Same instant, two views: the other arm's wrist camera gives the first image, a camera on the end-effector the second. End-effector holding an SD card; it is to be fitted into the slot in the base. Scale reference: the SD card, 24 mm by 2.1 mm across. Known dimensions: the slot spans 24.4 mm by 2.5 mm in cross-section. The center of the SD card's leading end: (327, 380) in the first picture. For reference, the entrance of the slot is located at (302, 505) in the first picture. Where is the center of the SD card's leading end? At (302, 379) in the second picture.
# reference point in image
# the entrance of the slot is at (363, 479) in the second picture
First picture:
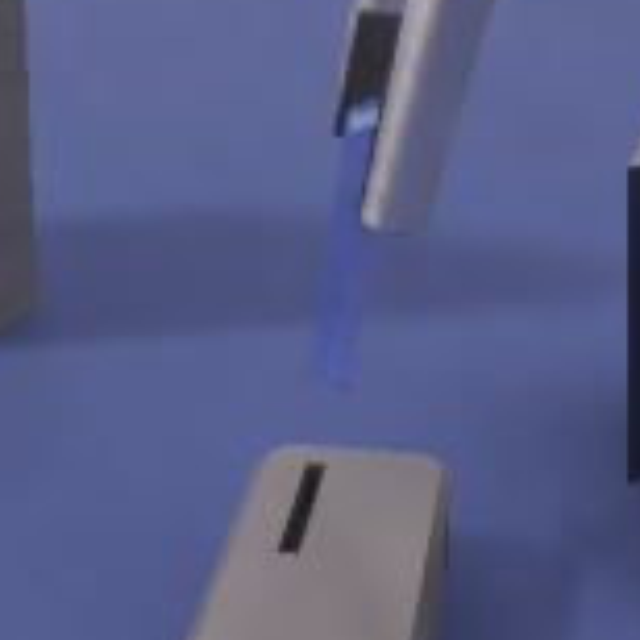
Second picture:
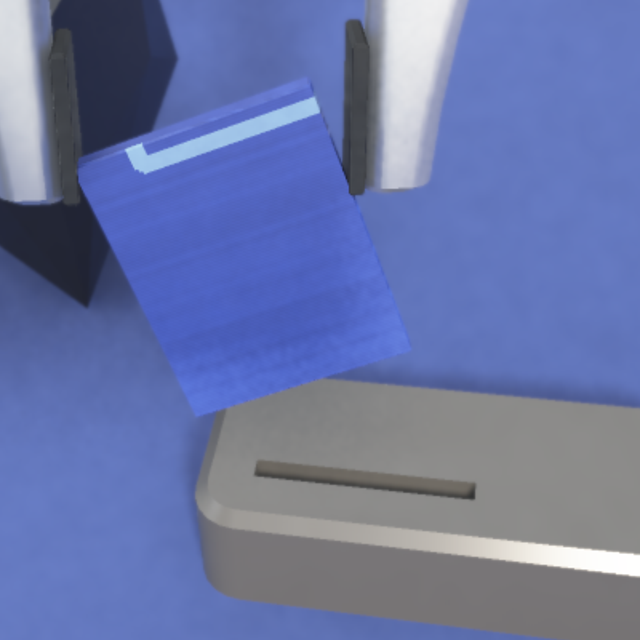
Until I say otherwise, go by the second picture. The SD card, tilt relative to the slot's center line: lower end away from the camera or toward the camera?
Toward
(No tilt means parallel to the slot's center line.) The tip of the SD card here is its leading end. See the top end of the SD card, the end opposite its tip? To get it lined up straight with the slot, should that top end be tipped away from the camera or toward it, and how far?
Toward the camera, 8 degrees.
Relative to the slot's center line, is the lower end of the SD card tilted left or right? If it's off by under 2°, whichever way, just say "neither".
Right
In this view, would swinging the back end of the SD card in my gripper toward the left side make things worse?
Yes
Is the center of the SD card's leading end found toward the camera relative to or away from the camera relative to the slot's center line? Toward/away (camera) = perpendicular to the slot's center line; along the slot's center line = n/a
Away
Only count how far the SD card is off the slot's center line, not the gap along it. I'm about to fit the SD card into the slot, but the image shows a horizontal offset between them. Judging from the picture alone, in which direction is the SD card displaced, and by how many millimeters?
Left, 6.5 mm.
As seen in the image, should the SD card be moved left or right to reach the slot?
Right
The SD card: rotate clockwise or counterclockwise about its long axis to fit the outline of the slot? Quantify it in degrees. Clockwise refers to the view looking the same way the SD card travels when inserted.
13° clockwise
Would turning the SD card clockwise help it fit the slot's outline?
Yes.
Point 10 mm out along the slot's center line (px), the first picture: (305, 427)
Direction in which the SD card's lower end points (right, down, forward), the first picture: [-0.14, 0.98, 0.14]
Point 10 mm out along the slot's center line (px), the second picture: (364, 416)
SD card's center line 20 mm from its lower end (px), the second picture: (234, 226)
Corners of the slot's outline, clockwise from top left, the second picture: (257, 459), (476, 482), (474, 500), (253, 476)
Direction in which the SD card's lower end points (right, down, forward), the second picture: [0.36, 0.79, 0.50]
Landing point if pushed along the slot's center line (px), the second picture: (305, 462)
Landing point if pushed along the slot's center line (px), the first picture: (323, 482)
